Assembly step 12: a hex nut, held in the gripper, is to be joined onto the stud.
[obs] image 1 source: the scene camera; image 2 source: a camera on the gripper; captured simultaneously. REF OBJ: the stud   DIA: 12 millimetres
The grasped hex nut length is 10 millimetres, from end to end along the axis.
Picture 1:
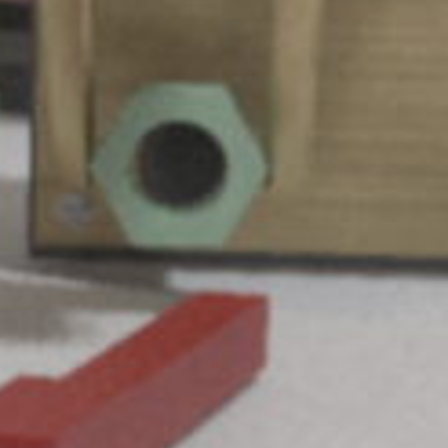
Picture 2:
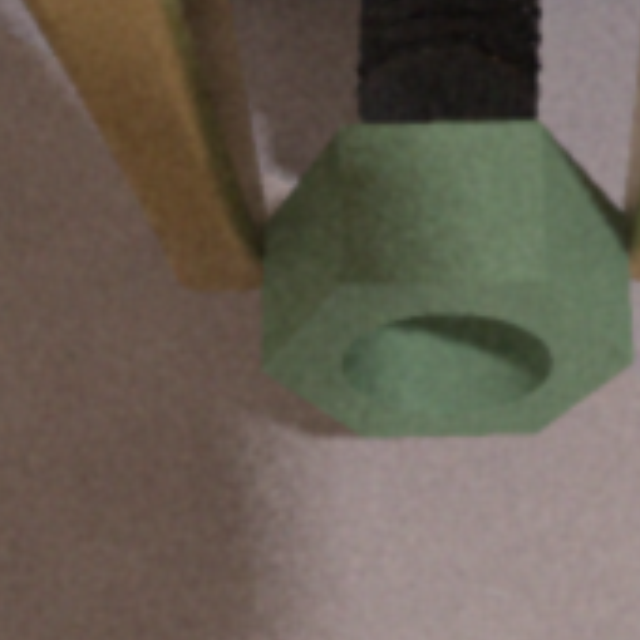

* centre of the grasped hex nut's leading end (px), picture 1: (178, 158)
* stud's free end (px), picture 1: (180, 163)
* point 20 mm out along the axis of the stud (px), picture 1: (174, 185)
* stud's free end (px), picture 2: (448, 116)
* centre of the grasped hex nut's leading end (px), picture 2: (445, 216)
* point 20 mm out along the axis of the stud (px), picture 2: (440, 402)
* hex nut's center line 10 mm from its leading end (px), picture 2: (447, 363)
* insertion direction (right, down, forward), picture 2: [0.02, -0.96, 0.29]
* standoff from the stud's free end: 8 mm
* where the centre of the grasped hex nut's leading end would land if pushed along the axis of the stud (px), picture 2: (448, 99)
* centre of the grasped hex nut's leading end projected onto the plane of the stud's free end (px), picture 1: (181, 150)
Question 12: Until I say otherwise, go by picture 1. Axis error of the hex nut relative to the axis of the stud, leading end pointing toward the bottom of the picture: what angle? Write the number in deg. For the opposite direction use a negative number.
0
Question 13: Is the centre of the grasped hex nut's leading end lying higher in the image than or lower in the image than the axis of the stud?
higher
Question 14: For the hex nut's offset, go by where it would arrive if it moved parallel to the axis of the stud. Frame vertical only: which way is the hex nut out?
Toward the top
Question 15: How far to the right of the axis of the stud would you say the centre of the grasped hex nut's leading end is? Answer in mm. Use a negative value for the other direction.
0
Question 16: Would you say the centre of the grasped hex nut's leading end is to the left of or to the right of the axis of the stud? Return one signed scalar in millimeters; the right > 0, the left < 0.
0
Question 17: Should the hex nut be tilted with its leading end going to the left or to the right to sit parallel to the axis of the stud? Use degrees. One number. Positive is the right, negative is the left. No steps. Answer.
2
